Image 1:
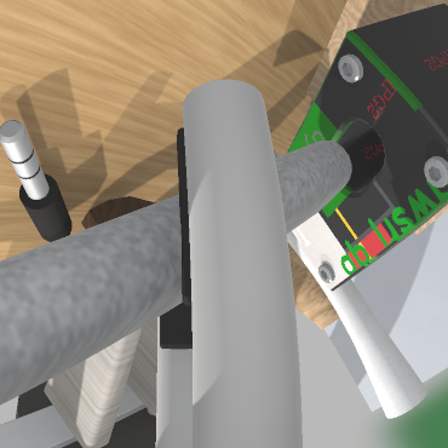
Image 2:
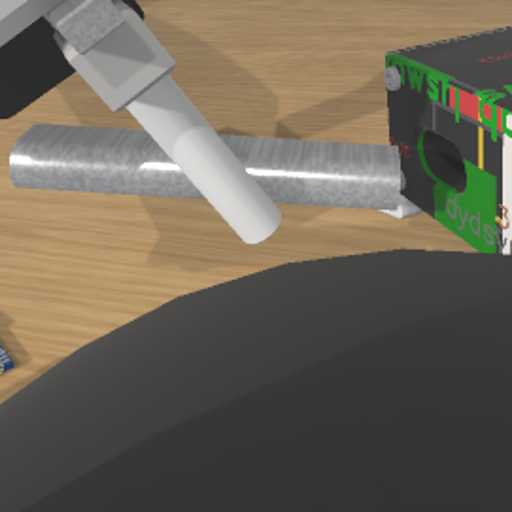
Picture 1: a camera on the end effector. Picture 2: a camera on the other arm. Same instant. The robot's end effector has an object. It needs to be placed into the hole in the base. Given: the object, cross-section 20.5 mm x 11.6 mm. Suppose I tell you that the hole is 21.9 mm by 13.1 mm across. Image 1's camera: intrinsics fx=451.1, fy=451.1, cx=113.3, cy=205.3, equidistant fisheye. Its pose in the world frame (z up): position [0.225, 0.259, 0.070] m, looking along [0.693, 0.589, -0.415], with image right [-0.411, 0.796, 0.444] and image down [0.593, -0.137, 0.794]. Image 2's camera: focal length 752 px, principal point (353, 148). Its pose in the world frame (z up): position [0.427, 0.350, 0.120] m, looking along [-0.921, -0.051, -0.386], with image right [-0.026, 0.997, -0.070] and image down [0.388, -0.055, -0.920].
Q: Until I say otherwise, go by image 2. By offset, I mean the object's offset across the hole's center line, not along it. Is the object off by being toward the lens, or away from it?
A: Toward the lens, 1 mm.
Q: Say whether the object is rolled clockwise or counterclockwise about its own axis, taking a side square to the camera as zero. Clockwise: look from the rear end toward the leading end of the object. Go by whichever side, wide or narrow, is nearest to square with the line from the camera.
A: Clockwise
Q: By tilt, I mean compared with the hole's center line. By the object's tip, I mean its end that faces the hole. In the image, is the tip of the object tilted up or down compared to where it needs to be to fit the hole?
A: down
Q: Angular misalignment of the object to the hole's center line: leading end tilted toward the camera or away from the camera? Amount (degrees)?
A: Toward, 21°
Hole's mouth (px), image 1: (352, 159)
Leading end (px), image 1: (315, 179)
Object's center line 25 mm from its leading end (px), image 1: (261, 208)
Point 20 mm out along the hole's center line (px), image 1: (291, 192)
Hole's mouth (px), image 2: (438, 161)
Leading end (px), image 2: (397, 177)
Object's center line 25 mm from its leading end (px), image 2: (289, 170)
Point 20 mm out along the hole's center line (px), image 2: (364, 182)
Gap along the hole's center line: 1.2 cm
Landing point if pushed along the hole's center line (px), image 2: (440, 165)
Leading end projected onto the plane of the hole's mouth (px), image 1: (350, 160)
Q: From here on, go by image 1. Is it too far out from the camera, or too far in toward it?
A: Too far out from the camera, 1 mm.
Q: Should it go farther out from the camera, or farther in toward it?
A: Farther in toward the camera, 1 mm.
